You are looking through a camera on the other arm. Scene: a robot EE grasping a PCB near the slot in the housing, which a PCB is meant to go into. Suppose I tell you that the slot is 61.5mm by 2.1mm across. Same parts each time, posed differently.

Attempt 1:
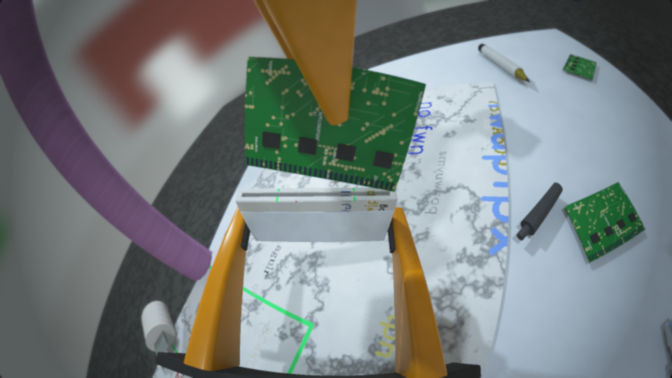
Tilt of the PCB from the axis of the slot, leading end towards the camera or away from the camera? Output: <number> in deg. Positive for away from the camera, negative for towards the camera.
-15
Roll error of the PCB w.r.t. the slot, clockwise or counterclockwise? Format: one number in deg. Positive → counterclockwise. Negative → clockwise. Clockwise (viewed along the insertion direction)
-8
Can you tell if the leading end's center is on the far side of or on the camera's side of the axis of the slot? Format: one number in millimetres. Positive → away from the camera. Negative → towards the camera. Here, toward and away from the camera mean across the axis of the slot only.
3.4
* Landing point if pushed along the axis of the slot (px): [319, 187]
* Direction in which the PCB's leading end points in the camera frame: [-0.15, 0.83, 0.53]

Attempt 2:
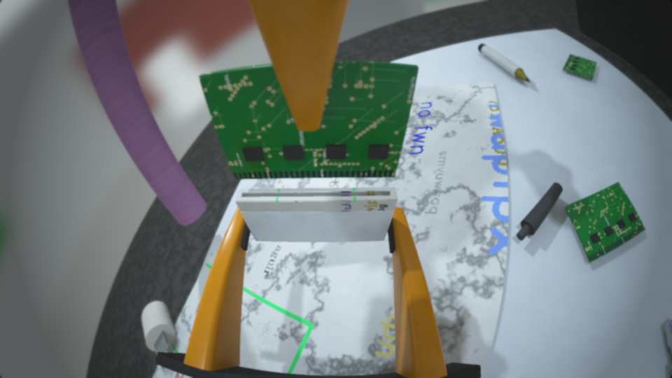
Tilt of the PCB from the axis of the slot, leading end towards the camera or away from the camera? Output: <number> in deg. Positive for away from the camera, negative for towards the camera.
0
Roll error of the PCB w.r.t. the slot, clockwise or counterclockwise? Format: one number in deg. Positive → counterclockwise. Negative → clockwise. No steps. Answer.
0
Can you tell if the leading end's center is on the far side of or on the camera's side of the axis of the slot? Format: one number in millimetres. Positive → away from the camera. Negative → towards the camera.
0.0
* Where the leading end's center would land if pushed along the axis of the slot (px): [314, 194]
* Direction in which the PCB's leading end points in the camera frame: [0.00, 0.66, 0.75]

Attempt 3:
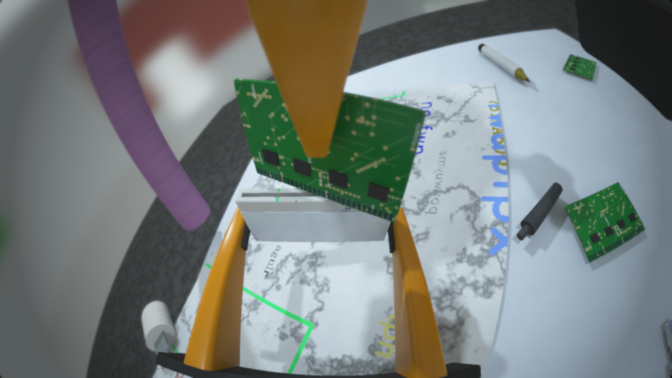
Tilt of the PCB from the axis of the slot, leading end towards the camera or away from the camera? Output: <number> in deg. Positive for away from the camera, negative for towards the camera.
-2
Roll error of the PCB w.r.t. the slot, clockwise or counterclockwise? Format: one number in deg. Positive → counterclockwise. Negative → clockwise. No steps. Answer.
-26
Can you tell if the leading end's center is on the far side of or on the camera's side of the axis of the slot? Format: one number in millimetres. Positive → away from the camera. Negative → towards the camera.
-2.7
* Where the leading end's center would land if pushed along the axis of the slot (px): [319, 198]
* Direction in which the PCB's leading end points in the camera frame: [0.00, 0.69, 0.72]

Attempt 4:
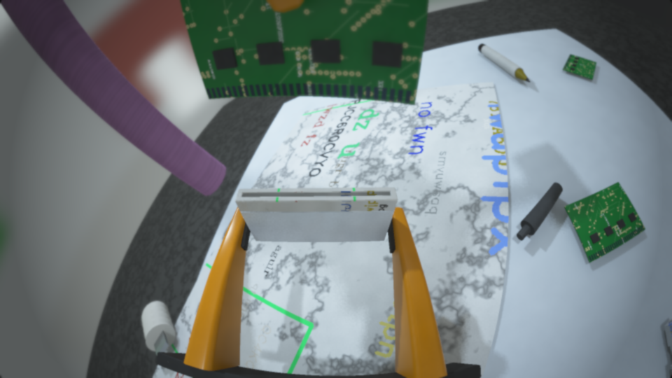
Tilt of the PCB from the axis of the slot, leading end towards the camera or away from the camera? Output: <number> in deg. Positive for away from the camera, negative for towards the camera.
0
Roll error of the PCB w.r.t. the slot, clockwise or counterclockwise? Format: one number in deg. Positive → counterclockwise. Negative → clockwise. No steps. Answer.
-12
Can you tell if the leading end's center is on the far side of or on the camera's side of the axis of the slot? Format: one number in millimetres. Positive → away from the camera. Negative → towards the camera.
-2.1
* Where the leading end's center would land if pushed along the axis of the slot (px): [310, 198]
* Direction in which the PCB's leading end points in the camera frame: [0.04, 0.65, 0.76]

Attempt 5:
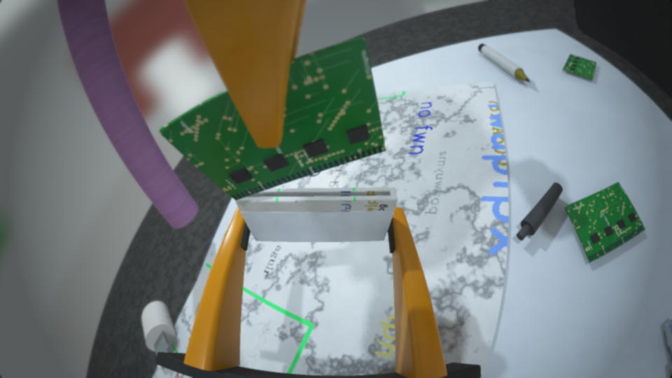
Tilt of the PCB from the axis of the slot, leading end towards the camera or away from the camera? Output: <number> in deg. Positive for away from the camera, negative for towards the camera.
8
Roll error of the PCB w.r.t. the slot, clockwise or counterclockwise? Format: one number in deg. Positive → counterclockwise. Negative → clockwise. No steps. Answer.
9
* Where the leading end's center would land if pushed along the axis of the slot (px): [307, 194]
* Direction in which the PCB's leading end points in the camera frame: [0.26, 0.49, 0.83]

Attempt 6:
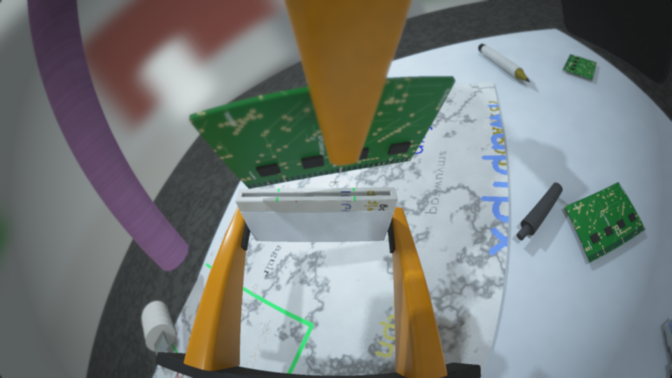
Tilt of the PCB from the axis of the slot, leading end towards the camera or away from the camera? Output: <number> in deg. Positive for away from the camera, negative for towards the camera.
21
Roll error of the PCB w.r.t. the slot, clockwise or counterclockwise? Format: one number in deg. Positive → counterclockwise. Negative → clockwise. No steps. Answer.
10
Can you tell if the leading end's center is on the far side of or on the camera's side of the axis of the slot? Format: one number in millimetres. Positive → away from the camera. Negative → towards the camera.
-0.8
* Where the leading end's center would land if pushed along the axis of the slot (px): [331, 194]
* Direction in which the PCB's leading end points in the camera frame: [0.00, 0.35, 0.94]

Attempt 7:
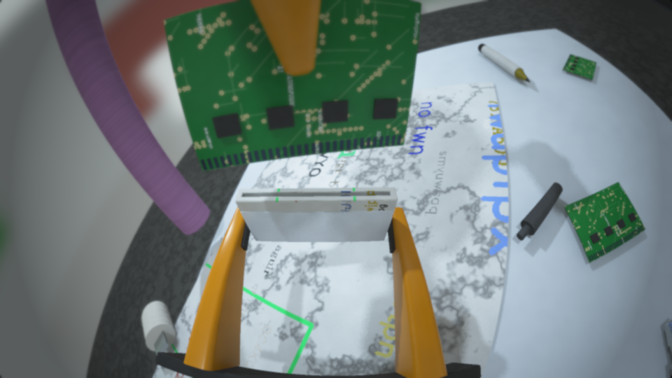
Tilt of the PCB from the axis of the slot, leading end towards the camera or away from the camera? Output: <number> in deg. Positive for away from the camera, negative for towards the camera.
-8
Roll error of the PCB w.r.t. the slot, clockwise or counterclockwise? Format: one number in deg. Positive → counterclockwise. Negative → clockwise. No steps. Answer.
11
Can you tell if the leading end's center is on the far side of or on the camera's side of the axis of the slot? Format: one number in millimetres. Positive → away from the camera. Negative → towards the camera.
-9.3
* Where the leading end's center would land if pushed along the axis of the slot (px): [312, 213]
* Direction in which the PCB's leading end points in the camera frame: [0.00, 0.76, 0.65]

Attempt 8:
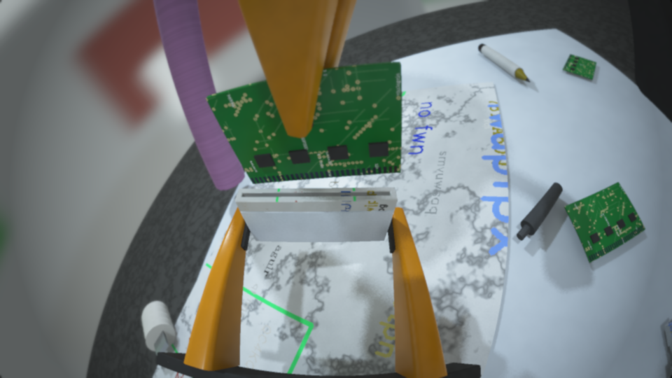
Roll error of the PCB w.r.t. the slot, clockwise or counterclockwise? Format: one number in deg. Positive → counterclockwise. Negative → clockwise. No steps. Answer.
-4
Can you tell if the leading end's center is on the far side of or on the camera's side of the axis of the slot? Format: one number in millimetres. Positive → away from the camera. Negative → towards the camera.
3.9
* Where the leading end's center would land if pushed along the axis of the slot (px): [322, 186]
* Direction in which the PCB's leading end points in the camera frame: [0.16, 0.65, 0.75]
